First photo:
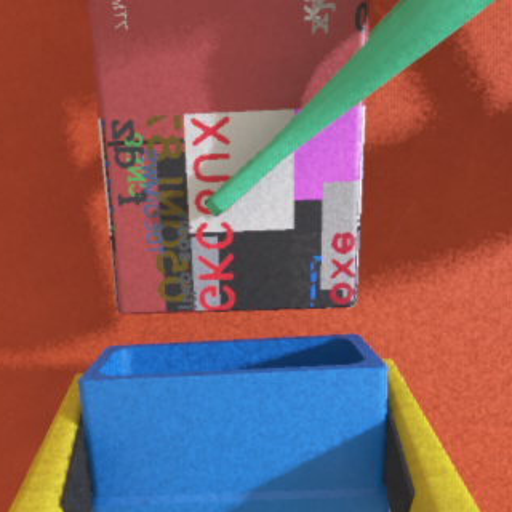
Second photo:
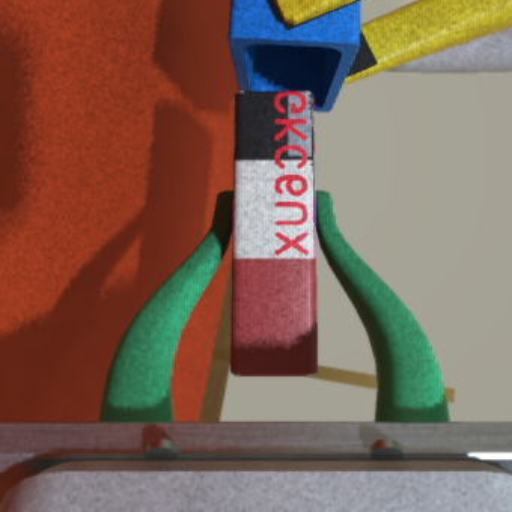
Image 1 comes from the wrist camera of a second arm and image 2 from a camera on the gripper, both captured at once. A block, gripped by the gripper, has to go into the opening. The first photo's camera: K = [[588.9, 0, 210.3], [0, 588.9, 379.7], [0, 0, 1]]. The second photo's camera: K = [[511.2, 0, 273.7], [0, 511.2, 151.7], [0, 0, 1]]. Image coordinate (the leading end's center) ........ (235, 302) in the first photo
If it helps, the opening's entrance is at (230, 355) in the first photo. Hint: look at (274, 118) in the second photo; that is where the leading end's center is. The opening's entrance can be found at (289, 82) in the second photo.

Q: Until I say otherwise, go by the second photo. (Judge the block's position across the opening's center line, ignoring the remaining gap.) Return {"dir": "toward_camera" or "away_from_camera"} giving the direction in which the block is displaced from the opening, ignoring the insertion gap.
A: {"dir": "toward_camera"}
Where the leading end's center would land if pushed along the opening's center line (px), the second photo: (276, 80)
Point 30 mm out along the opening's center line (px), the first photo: (224, 231)
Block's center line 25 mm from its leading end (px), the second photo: (274, 198)
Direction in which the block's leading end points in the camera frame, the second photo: [0.00, -0.98, 0.20]
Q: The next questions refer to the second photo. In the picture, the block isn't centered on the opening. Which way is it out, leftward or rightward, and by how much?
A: Leftward, 4 mm
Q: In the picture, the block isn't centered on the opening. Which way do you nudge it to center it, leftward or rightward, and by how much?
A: Rightward, 4 mm
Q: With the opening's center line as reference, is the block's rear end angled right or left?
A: Right
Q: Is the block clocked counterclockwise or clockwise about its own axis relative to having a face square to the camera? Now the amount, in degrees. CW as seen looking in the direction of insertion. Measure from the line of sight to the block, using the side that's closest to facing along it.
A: 0°
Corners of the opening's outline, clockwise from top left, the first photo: (117, 348), (347, 336), (369, 363), (95, 376)
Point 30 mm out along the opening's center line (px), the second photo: (285, 175)
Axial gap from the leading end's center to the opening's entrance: 12 mm
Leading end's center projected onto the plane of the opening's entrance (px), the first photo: (237, 350)
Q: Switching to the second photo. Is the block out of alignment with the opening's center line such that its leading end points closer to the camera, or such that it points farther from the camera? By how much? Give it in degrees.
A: 1° farther
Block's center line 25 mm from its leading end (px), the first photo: (232, 198)
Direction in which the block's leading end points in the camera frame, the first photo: [0.04, 0.94, 0.35]
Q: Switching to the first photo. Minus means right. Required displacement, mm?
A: 2 mm
